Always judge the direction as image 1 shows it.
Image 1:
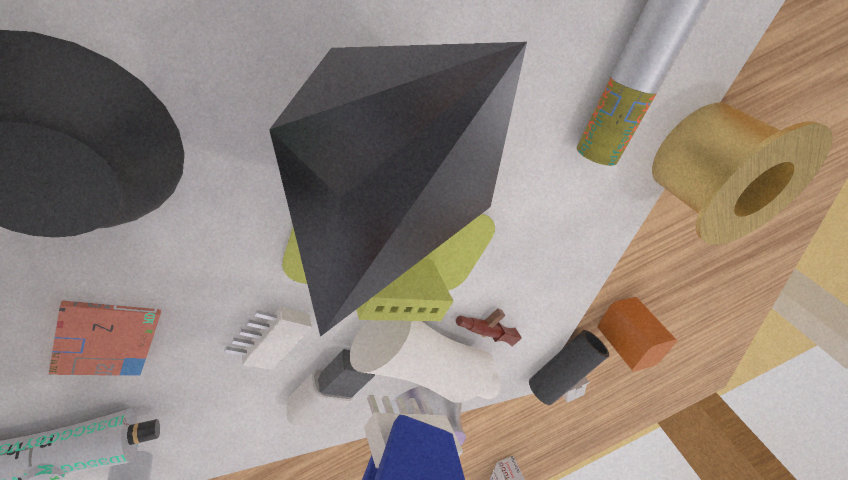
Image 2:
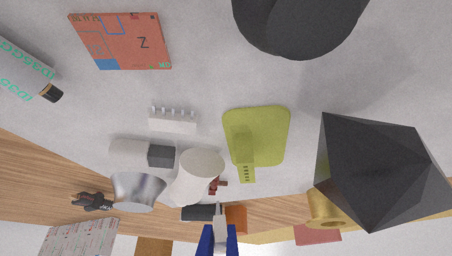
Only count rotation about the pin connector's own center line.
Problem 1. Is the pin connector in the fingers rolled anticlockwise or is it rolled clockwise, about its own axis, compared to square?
clockwise
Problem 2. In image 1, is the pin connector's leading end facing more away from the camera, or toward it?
away
